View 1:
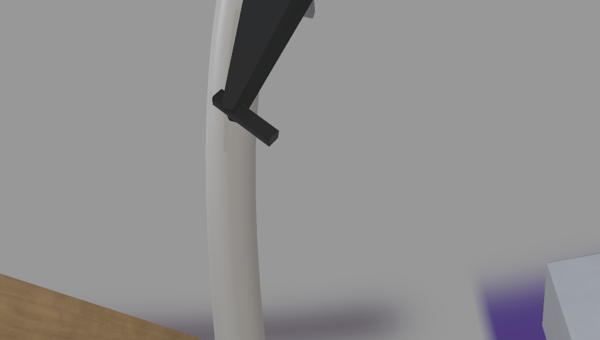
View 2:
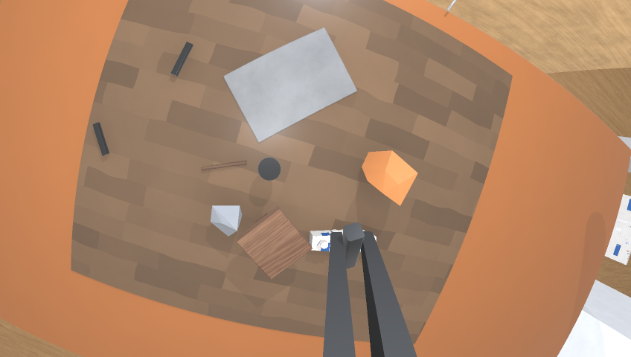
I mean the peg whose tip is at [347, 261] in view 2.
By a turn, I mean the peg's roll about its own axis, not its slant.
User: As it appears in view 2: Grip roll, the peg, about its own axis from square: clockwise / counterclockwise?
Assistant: Counterclockwise
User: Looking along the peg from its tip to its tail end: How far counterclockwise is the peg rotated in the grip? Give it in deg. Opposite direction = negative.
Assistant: -16
